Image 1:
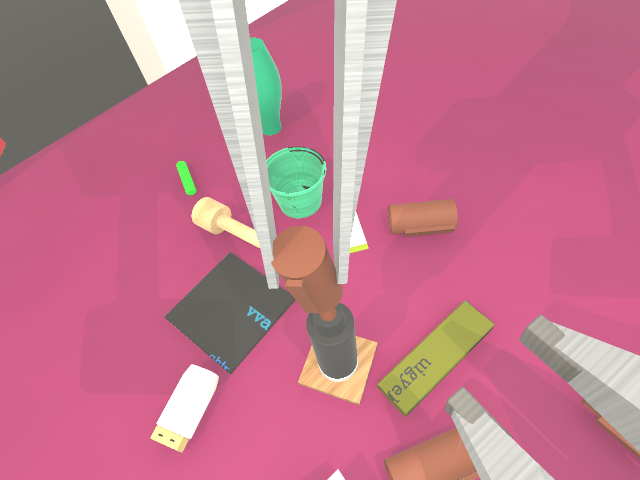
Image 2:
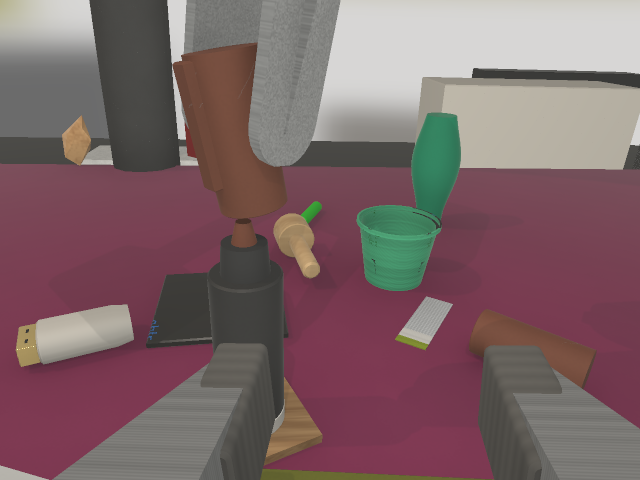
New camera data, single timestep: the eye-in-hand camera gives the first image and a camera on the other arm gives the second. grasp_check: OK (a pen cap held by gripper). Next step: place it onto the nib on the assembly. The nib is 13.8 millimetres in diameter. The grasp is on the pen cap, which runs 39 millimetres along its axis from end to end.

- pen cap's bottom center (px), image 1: [320, 291]
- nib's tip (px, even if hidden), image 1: [326, 306]
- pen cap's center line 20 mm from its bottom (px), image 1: [310, 273]
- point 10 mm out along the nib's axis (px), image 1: [324, 295]
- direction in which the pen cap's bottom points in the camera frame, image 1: [0.19, 0.44, 0.88]
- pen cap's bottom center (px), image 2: [254, 204]
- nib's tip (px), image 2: [243, 221]
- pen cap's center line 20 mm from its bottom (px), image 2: [238, 131]
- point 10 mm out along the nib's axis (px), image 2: [241, 184]
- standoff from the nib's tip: 2.5 mm
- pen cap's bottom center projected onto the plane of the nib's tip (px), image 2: [254, 213]
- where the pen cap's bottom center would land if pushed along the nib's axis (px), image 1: [321, 294]

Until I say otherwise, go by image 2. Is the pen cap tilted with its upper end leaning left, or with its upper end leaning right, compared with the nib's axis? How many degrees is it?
10 degrees left

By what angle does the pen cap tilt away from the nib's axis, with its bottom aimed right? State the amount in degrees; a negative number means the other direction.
10

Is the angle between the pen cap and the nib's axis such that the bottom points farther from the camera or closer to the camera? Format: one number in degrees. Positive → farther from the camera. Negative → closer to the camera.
1

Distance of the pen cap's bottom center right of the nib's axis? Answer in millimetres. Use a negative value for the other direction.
3.1

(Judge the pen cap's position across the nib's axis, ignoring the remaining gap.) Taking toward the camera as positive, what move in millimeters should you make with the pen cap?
5.4 mm

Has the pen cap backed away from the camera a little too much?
Yes

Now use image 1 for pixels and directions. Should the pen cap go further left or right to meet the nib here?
right

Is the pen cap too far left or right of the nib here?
left

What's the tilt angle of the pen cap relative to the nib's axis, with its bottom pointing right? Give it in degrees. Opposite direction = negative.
7

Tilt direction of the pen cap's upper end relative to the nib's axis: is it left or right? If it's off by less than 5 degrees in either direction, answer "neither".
left
